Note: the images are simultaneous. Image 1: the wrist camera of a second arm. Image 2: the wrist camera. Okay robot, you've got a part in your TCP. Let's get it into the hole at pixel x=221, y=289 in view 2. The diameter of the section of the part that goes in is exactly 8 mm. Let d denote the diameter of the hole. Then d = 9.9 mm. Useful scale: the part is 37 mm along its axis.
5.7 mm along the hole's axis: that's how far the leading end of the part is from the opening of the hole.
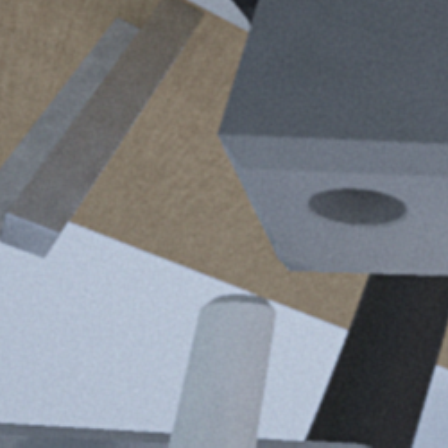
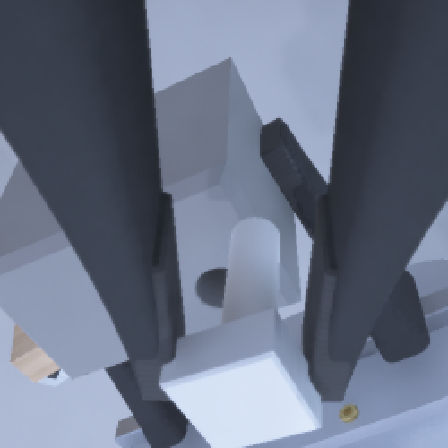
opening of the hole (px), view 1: (357, 210)
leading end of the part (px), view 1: (240, 301)
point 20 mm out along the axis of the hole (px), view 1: (323, 445)
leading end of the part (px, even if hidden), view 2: (255, 233)
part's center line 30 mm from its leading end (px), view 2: (245, 367)
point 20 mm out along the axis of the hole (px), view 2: (218, 367)
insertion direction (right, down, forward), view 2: [-0.01, -0.72, 0.69]
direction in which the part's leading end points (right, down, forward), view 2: [0.05, -0.72, 0.69]
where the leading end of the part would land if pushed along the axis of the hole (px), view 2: (255, 214)
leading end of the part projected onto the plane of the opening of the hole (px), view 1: (253, 248)
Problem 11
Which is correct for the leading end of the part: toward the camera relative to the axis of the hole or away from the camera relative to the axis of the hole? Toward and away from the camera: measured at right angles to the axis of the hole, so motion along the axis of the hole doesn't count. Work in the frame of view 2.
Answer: toward
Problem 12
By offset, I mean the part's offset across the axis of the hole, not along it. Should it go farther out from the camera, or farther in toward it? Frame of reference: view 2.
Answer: Farther out from the camera, 17.0 mm.
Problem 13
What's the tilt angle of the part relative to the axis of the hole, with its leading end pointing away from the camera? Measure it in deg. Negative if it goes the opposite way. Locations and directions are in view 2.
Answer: -0.2
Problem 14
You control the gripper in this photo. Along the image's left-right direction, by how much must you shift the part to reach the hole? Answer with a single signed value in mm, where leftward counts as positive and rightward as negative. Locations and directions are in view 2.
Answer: +5.8 mm
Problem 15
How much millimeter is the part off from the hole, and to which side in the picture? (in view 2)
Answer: 5.8 mm to the right
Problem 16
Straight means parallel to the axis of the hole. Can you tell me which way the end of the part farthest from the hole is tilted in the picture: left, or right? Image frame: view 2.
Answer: Left
